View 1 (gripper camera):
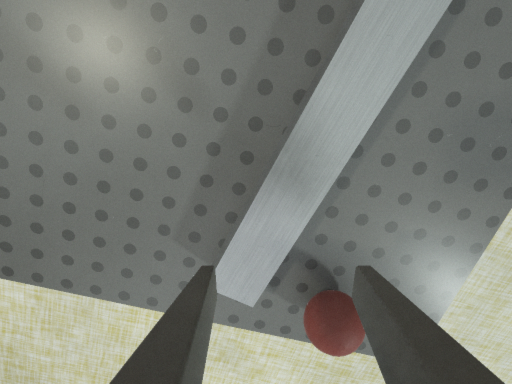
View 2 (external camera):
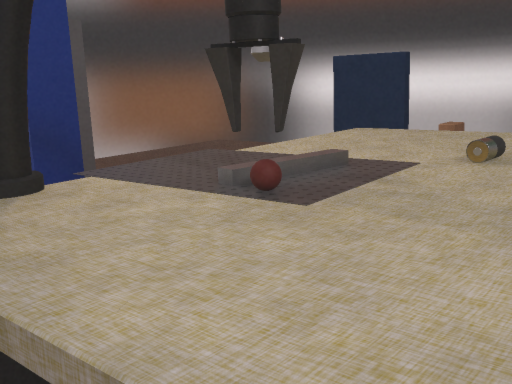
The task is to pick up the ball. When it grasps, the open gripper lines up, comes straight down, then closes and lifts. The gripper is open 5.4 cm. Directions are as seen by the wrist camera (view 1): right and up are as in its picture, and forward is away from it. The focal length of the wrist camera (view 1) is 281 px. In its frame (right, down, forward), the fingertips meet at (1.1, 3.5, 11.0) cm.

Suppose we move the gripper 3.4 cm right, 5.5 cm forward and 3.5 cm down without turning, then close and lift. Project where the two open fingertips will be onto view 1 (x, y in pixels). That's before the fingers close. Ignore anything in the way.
(287, 311) and (379, 311)

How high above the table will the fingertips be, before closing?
2.2 cm

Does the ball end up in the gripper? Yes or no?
Yes

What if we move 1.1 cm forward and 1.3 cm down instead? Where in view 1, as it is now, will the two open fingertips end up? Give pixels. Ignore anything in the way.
(219, 302) and (344, 302)

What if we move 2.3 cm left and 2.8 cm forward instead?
(177, 263) and (287, 263)

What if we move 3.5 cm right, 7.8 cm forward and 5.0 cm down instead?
(285, 318) and (365, 318)

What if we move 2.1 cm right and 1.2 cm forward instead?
(267, 273) and (392, 272)

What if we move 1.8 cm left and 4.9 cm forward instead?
(196, 253) and (291, 253)

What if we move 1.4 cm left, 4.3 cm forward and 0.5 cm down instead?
(202, 265) and (300, 264)

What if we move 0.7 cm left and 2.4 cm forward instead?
(207, 265) and (320, 265)
